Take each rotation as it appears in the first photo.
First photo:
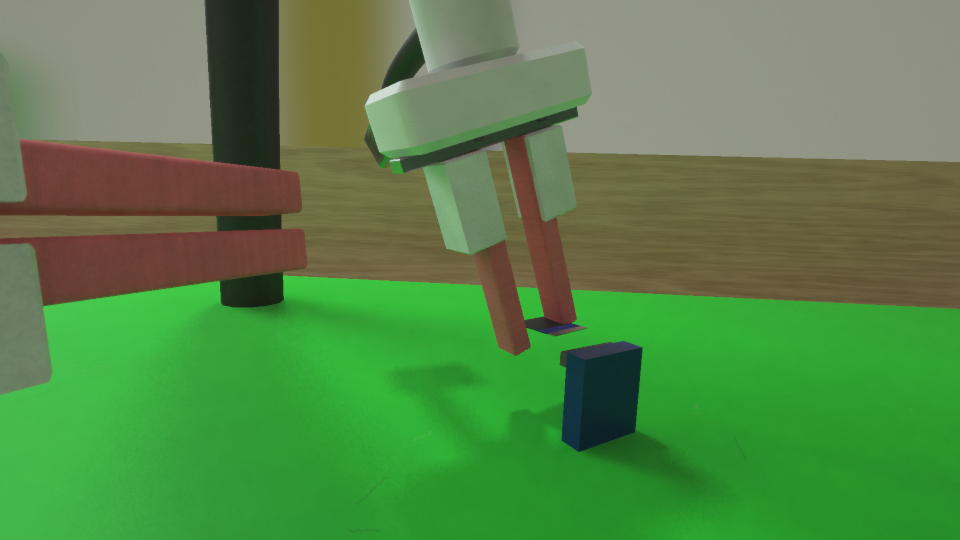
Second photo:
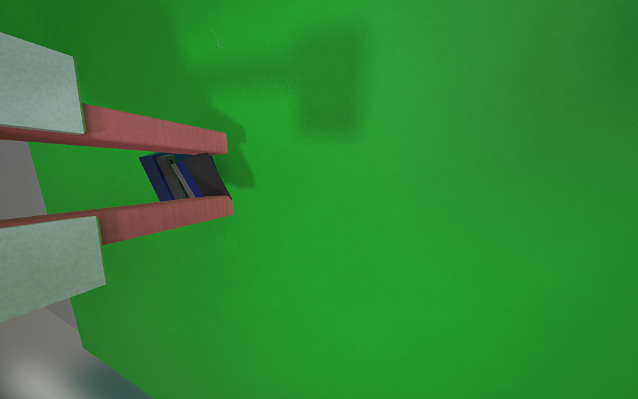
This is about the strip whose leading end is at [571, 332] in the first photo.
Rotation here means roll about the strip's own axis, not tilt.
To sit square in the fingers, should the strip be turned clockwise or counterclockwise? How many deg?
Counterclockwise, 21 degrees
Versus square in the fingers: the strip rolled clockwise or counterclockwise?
Clockwise
